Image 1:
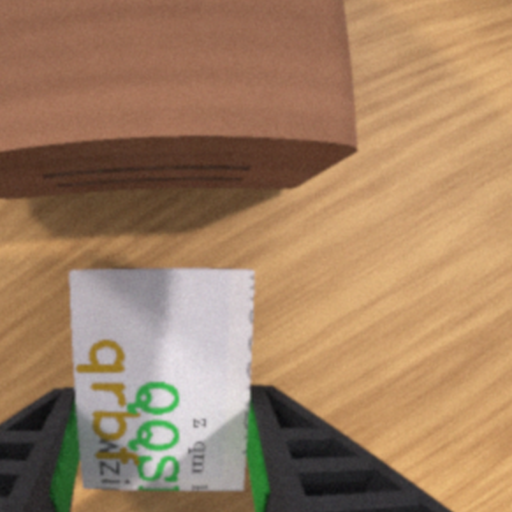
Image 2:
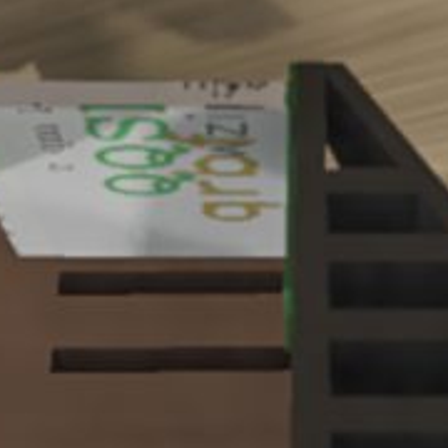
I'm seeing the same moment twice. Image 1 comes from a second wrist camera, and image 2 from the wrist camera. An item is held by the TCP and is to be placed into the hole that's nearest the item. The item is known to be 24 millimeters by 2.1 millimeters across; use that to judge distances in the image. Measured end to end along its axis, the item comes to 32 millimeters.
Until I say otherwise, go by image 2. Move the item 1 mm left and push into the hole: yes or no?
No. That move goes the wrong way. Move the item 1 mm right. Then push it straight in.
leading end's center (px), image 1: (161, 268)
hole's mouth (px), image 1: (148, 179)
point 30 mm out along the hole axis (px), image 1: (153, 401)
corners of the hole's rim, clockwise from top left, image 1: (54, 184), (243, 177), (241, 180), (59, 187)
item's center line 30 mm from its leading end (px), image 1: (162, 476)
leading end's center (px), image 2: (154, 245)
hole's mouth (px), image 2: (181, 282)
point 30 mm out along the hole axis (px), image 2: (148, 172)
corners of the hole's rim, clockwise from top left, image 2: (58, 271), (305, 269), (306, 293), (56, 296)
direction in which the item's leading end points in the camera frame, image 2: [-0.02, 0.51, 0.86]
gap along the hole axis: 12 mm
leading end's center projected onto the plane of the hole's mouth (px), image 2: (166, 283)
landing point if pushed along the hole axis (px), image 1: (159, 179)
